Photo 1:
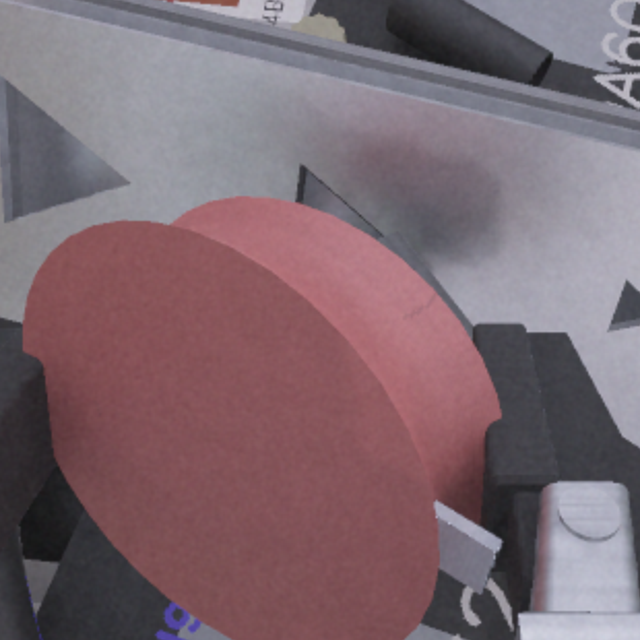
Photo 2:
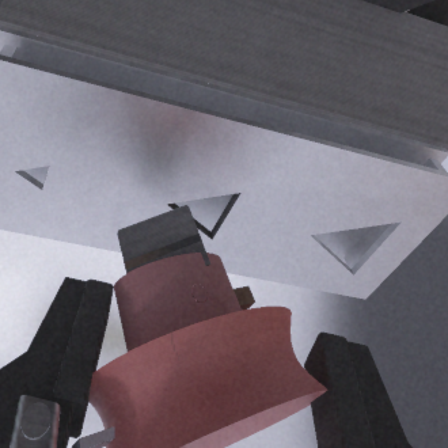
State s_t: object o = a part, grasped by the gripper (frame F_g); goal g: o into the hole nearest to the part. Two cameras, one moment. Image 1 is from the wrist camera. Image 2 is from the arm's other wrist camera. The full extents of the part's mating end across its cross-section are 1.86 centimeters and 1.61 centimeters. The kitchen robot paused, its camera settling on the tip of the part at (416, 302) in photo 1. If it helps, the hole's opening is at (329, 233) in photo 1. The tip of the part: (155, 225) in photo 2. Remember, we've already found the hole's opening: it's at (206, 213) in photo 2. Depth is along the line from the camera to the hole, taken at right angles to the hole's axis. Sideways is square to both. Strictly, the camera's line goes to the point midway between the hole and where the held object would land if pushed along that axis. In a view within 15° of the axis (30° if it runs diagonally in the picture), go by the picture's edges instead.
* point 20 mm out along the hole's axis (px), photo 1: (283, 293)
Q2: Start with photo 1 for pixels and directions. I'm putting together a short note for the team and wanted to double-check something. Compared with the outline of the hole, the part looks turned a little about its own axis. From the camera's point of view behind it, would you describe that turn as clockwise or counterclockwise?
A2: Clockwise
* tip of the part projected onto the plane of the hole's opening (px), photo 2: (154, 195)
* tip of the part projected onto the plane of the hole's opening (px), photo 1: (426, 272)
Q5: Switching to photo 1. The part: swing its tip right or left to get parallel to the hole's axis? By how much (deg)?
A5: 20° left
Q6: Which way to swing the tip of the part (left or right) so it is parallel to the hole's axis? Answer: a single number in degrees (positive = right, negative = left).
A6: -20
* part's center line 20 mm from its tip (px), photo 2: (181, 311)
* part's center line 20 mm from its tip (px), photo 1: (337, 351)
